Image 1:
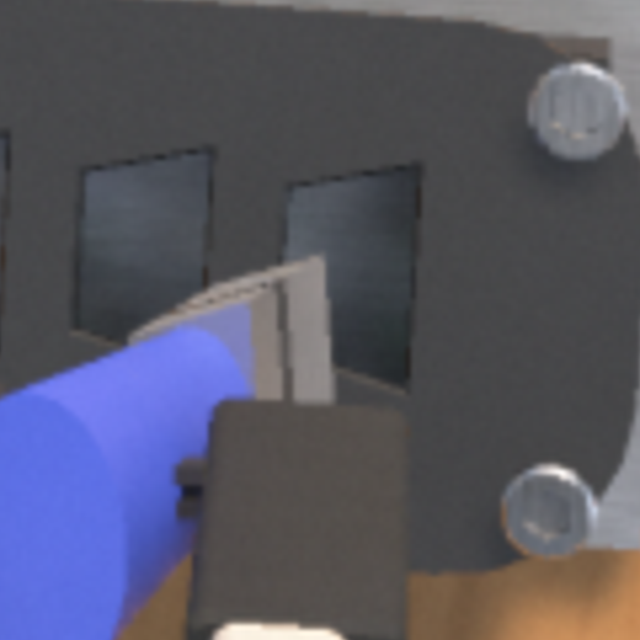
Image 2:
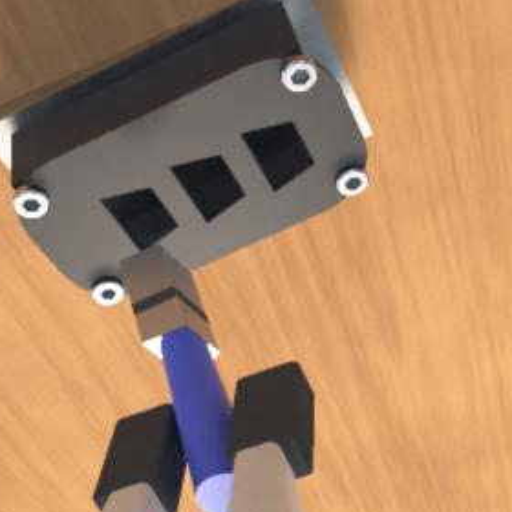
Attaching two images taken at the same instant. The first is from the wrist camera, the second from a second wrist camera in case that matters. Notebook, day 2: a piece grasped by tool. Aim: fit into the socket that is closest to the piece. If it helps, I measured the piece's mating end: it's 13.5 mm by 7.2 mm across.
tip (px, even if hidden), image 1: x=276, y=360
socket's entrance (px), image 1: x=346, y=274
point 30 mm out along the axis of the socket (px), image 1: x=298, y=362
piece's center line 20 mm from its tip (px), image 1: x=194, y=422
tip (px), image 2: x=158, y=268
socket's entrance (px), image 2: x=143, y=217
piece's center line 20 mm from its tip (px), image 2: x=185, y=350
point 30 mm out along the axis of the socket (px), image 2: x=159, y=334
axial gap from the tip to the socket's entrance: 17.7 mm
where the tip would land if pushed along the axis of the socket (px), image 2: x=148, y=202
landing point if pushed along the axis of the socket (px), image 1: x=307, y=308
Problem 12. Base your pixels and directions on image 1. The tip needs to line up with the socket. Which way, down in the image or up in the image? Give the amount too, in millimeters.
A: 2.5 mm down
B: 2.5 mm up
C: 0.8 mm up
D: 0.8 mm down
B
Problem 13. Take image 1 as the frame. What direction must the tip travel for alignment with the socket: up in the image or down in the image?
up
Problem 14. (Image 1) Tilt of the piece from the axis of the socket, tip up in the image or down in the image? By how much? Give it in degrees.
1 degree down
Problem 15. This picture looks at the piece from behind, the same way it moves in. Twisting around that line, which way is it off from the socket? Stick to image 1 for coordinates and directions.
Counterclockwise.
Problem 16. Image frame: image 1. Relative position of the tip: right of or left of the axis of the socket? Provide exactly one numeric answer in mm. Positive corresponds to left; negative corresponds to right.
2.7
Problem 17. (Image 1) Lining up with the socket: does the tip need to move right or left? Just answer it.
right
